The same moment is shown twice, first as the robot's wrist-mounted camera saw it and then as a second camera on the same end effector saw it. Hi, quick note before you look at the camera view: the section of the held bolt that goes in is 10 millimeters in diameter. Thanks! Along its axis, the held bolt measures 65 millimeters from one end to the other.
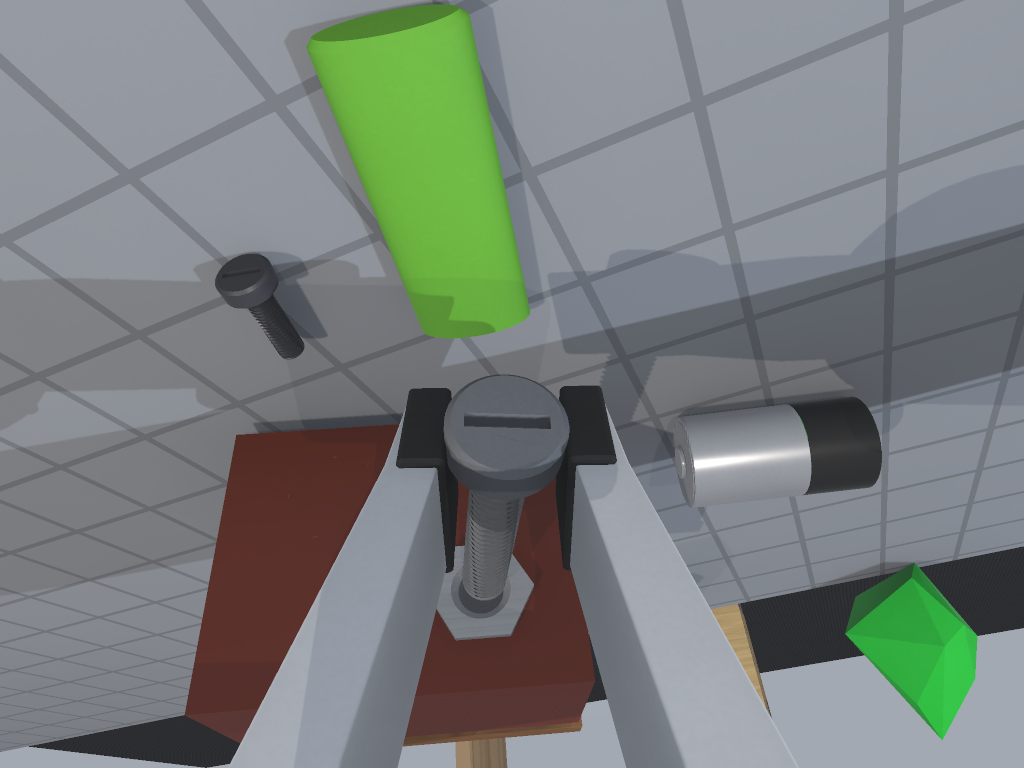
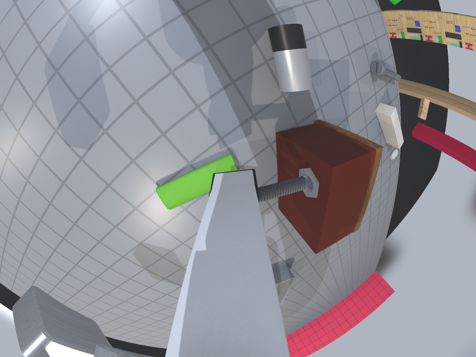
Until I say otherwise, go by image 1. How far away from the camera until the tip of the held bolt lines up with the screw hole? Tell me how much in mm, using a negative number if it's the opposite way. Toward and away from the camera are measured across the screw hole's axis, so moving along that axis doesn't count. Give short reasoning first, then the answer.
Image 1: leading end at (484, 579), screw hole at (480, 588)
Image 2: leading end at (303, 182), screw hole at (307, 183)
Let g be the gap along the axis, d the offset away from image 1's camera, and s the offset to the right in image 1
s ≈ 0.9 mm
In image 1 it looks 1.7 mm out along the axis: 0.33 g + 0.94 d - 0.01 s = 1.7
In image 2 it looks 2.3 mm out along the axis: 0.86 g + 0.4 d - 0.33 s = 2.3
Solving: g = 2.6 mm, d = 0.9 mm
So: -0.9

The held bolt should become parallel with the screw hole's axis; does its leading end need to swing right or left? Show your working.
Leading end at (484, 579)
50 mm back along its center line: (500, 470)
If it were straight, that would be at (473, 473)
The difference has a component of 26.7 px right
At about 6.0 px/mm, that's 26.7 / 6.0 = 4.4 mm
Its tail end leans asin(4.4 / 50) = 5° that way, so its leading end points left
So: Right

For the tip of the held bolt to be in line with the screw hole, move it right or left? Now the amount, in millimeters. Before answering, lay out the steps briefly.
Leading end at (484, 579), screw hole at (480, 588)
Gap along the axis ≈ 2.6 mm
Pushed straight in, it lands at (484, 584)
Its miss has a component of 4.1 px right
Scale that way ≈ 4.4 px/mm
Offset = 4.1 / 4.4 = 0.9 mm
So: Left, 0.9 mm
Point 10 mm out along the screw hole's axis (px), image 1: (479, 572)
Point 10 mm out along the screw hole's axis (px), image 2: (295, 187)
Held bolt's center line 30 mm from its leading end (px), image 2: (265, 193)
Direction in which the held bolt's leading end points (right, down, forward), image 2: [0.94, -0.21, 0.26]
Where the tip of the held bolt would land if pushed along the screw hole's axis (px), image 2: (306, 181)

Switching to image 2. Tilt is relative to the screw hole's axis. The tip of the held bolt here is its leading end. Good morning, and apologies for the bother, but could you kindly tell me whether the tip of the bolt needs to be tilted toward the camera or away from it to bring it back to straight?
Toward

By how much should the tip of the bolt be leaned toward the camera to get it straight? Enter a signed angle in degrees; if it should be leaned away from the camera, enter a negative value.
3°
